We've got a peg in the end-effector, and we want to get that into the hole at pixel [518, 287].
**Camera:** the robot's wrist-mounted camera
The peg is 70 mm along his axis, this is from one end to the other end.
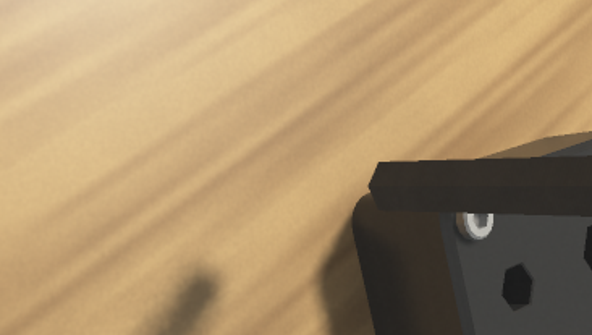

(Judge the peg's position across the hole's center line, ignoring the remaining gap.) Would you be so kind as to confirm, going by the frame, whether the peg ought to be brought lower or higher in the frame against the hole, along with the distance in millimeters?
Lower, 15.3 mm

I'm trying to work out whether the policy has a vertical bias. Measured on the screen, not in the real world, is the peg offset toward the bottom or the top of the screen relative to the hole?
Top

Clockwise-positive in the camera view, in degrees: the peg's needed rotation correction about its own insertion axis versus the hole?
-13°

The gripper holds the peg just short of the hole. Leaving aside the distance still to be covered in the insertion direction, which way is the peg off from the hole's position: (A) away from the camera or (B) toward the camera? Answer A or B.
B

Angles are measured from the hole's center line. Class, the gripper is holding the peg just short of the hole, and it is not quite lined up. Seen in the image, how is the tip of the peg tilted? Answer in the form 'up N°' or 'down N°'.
up 4°

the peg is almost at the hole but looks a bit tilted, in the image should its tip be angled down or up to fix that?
its tip should be angled down.

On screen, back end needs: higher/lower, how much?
Higher, 4°
